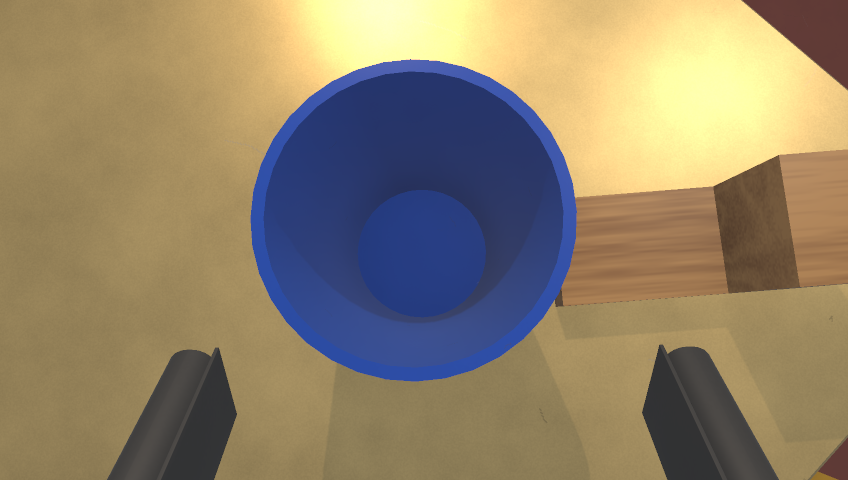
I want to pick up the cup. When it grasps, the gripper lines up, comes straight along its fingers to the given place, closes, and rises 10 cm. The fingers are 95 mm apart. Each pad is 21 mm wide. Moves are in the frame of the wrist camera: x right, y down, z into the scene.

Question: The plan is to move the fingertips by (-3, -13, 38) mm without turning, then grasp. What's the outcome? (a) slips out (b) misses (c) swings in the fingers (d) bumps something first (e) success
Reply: e

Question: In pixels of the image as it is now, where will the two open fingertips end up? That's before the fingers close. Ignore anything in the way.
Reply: (261, 307) and (590, 305)

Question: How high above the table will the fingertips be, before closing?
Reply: 77 mm
